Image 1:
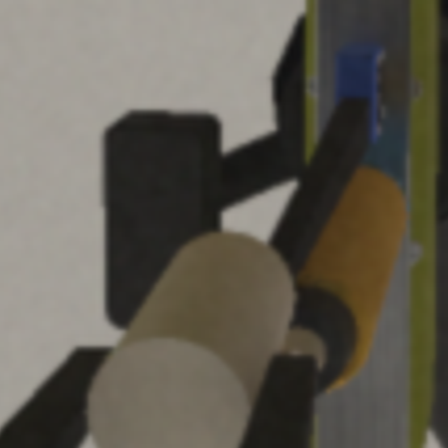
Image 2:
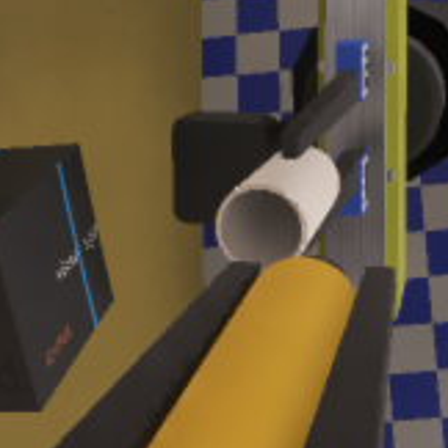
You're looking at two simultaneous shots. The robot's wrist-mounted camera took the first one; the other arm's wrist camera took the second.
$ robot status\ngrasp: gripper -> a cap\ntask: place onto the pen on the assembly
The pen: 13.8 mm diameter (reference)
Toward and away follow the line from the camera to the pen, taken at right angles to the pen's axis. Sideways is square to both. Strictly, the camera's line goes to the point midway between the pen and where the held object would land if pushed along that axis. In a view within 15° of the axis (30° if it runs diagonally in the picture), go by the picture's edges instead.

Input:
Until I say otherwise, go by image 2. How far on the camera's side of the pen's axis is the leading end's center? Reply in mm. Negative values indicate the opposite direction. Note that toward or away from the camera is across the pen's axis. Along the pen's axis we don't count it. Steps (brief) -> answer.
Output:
Leading end at (260, 229), pen at (318, 279)
Gap along the axis ≈ 4.5 mm
Pushed straight on, it lands at (255, 236)
Its miss has a component of 5.4 px nearer to the camera
Scale that way ≈ 5.5 px/mm
Offset = 5.4 / 5.5 = 1.0 mm
=> 1.0
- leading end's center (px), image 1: (229, 294)
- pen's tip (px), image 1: (292, 367)
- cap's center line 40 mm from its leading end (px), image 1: (180, 395)
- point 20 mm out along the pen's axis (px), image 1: (270, 418)
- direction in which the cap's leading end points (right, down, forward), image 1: [0.01, -0.02, 1.00]
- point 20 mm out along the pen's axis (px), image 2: (333, 247)
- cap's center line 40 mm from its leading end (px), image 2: (296, 188)
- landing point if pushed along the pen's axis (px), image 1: (235, 285)
